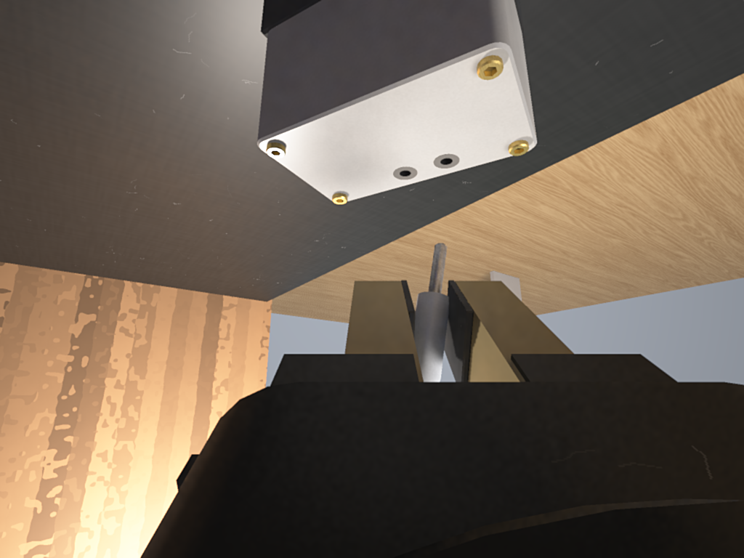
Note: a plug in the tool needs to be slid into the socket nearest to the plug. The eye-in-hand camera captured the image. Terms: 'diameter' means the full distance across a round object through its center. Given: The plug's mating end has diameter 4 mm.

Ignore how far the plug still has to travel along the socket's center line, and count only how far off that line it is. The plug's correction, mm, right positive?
3 mm

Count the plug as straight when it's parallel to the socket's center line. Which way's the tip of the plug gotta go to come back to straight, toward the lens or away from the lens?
Toward

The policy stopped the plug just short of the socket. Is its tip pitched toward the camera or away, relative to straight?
Its tip is pitched away from the camera.

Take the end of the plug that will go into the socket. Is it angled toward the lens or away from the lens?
Away from the lens

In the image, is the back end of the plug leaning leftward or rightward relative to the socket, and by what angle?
Leftward, 9.5°

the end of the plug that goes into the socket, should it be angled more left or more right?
left
